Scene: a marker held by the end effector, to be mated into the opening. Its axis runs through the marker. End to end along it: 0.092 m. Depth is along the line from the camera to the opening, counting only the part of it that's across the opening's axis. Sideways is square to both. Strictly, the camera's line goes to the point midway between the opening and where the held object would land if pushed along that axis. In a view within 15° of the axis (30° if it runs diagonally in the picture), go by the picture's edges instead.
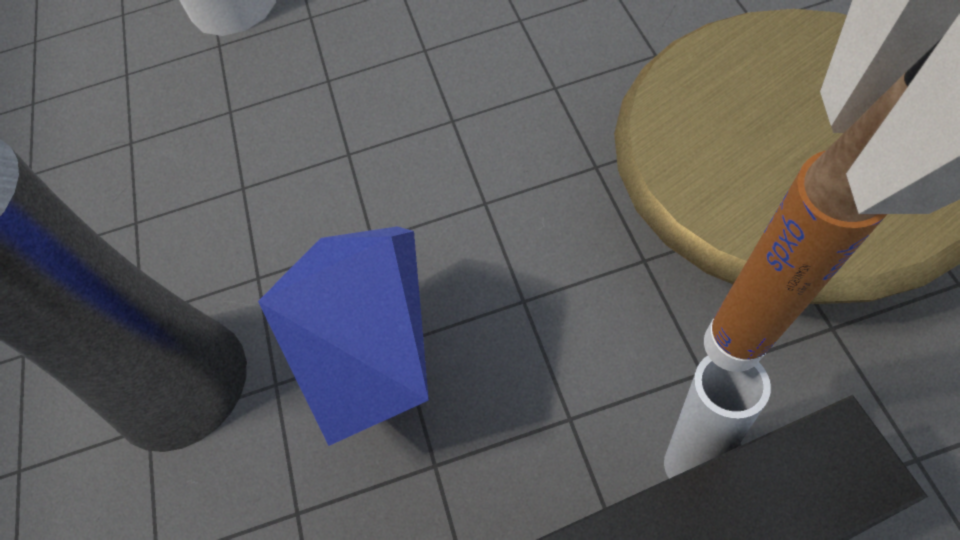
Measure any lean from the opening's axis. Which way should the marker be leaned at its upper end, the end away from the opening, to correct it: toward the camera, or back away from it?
Back away from it
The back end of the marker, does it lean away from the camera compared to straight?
No
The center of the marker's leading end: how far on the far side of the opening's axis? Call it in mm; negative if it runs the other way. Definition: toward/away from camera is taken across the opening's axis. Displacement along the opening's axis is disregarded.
6.2
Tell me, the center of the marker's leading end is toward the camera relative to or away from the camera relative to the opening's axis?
away
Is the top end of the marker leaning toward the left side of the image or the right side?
Right side
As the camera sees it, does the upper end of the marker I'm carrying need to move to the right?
No
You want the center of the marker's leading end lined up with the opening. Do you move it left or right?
right
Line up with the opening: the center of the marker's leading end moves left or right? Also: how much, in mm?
3.2 mm right
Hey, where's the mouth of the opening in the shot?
[732, 383]
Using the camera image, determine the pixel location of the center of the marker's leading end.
[732, 345]
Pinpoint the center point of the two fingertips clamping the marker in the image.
[866, 156]
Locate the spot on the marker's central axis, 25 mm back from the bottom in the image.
[764, 300]
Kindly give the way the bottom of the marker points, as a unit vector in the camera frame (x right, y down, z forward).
[0.08, 0.42, 0.90]
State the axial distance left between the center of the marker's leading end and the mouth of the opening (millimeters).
4.0
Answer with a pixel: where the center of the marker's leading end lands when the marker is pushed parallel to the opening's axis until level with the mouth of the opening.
[729, 352]
